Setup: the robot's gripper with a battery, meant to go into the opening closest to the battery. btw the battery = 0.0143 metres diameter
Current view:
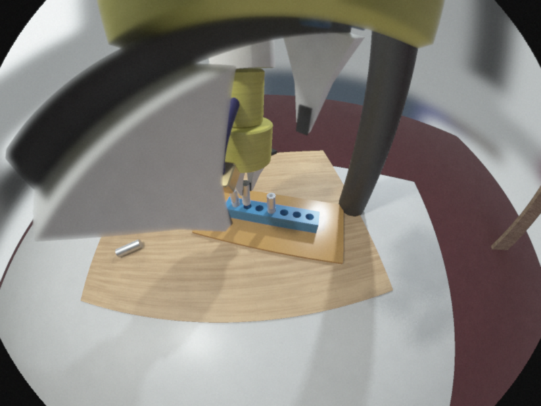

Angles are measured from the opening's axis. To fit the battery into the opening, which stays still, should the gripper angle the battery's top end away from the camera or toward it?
Angle the top end 6 degrees away from the camera.
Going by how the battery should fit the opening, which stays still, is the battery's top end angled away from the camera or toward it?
The top end is angled 6 degrees toward the camera.
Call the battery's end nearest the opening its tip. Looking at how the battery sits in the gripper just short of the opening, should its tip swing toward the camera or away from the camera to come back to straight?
Its tip should swing 6° toward the camera.
